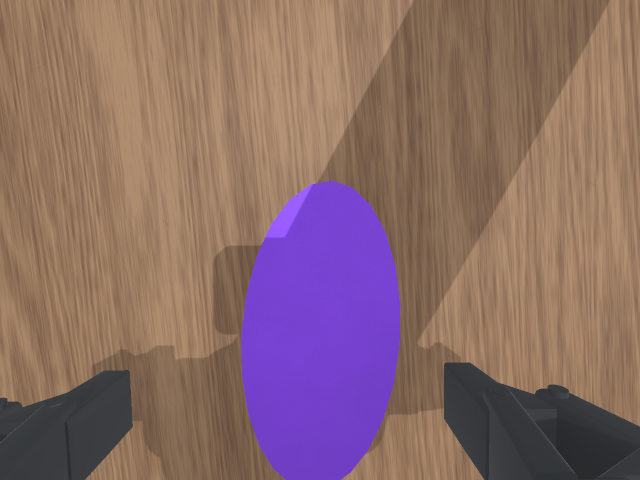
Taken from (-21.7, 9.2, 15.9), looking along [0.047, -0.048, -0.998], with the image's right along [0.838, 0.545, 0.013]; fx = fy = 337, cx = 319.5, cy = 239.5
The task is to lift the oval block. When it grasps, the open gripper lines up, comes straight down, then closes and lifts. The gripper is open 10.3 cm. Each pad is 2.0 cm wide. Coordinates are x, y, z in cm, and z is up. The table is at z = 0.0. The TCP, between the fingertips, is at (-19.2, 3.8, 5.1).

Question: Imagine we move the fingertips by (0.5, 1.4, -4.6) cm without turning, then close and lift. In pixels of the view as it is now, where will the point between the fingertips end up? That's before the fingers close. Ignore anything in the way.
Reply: (322, 324)

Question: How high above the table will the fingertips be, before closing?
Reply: 0.5 cm

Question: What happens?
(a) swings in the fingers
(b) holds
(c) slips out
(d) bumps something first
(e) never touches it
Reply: b

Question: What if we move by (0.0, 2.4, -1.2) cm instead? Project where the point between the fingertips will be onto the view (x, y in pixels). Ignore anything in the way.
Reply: (326, 324)

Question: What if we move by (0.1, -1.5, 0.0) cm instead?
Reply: (266, 432)
